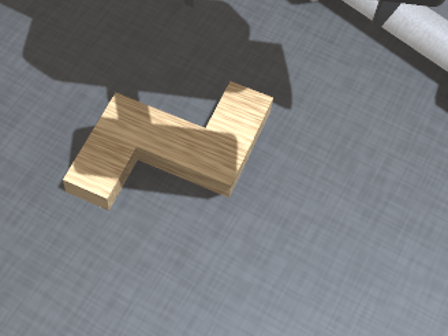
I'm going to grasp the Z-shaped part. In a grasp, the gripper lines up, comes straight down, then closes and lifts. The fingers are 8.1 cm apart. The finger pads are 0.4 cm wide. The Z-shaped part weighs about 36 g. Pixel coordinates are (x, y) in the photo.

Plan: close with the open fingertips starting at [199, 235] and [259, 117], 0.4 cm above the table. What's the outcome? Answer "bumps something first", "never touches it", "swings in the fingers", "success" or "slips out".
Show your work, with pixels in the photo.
Way in: a finger hits the Z-shaped part at [264, 108].
Answer: bumps something first
